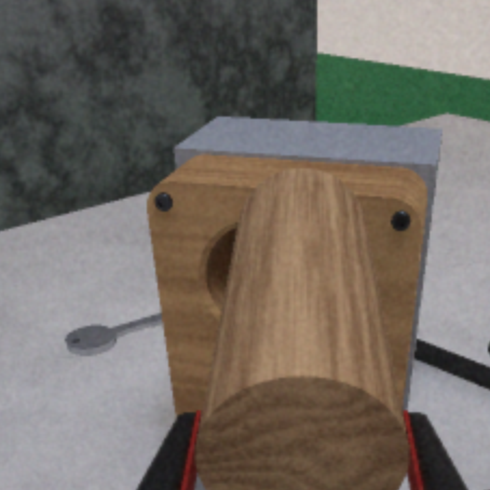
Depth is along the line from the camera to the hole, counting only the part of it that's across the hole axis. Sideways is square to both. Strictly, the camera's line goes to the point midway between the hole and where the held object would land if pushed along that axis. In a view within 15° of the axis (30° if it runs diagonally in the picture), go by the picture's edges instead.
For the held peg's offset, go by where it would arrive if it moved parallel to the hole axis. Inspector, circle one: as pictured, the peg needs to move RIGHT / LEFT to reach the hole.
Left
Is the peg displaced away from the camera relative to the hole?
No
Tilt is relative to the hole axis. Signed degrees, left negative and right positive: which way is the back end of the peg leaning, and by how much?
+12°
